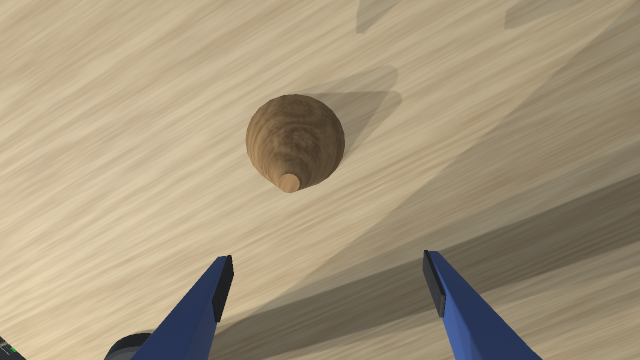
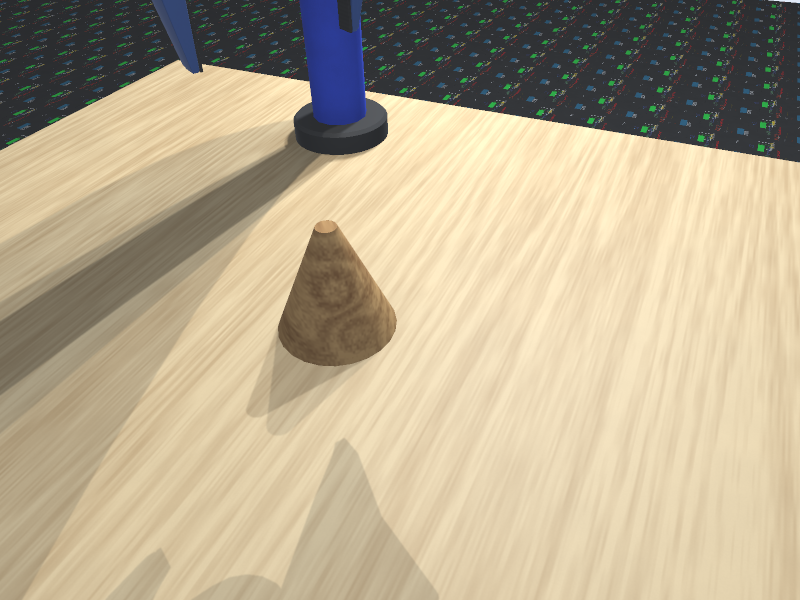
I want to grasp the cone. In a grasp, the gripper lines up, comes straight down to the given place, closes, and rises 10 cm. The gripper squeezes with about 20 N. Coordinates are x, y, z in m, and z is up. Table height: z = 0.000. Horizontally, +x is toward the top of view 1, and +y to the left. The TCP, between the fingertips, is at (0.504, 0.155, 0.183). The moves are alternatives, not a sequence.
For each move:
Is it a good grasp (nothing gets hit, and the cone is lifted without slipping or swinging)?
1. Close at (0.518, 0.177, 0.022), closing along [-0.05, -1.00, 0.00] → No.
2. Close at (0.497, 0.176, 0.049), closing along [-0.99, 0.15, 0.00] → Yes.
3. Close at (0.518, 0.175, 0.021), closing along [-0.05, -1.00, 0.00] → No.
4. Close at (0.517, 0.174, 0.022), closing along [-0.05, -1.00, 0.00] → No.
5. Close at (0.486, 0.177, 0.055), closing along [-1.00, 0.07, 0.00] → Yes.
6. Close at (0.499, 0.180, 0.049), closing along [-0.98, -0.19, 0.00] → Yes.
